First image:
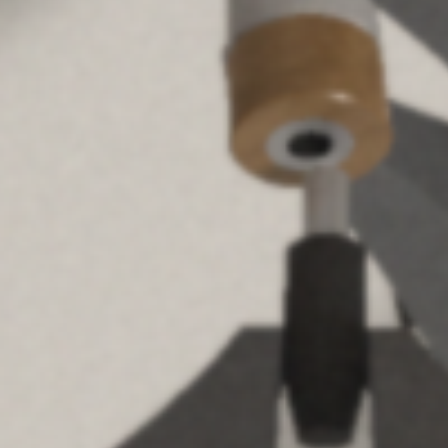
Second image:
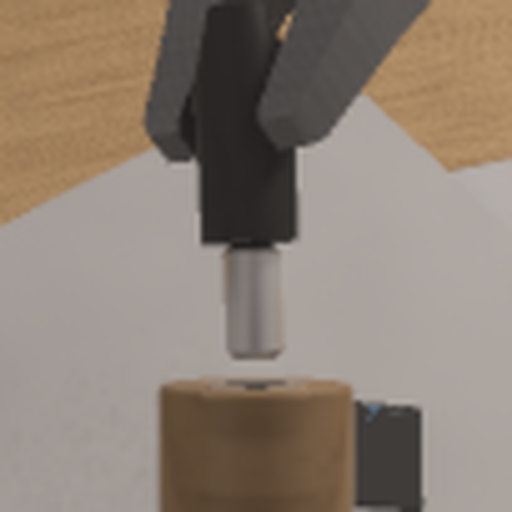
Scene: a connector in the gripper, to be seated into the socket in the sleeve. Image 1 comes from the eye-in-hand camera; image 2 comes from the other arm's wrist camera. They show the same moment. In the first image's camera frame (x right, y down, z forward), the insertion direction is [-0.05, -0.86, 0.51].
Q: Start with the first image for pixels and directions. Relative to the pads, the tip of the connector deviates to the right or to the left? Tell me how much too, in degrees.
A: 0°
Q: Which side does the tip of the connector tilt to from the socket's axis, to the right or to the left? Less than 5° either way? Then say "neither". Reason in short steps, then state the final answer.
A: Tip at [326, 174]
30 mm back along its center line: [324, 409]
If it were straight, that would be at [342, 408]
The difference has a component of 17.2 px to the left
At about 9.48 px/mm, that's 17.2 / 9.48 = 1.8 mm
Its rear end leans asin(1.8 / 30) = 3° that way, so its tip points to the right
=> neither
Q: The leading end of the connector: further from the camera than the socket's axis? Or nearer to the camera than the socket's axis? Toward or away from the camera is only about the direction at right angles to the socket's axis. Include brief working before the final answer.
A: The first image: tip at [326, 174], socket at [310, 145]
The second image: tip at [256, 359], socket at [256, 384]
Let g be the gap along the axis, d the offset away from the first image's camera, and s the offset to the right in the first image
s ≈ 1.6 mm
In the first image it looks 3.5 mm out along the axis: 0.81 g + 0.59 d = 3.5
In the second image it looks 2.3 mm out along the axis: 1.0 g - 0.07 d - 0.05 s = 2.3
Solving: g = 2.6 mm, d = 2.4 mm
=> Further
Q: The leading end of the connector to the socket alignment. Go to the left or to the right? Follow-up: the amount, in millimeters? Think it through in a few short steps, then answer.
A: Tip at [326, 174], socket at [310, 145]
Gap along the axis ≈ 2.6 mm
Pushed straight in, it lands at [324, 156]
Its miss has a component of 13.9 px to the right
Scale that way ≈ 8.53 px/mm
Offset = 13.9 / 8.53 = 1.6 mm
=> 1.6 mm left
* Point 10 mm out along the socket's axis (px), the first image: [314, 217]
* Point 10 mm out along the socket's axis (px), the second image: [256, 280]
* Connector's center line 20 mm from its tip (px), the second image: [245, 148]
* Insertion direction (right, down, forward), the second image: [0.00, 0.99, 0.16]
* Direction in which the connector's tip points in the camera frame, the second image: [0.05, 0.99, 0.13]
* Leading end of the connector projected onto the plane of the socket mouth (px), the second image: [256, 387]
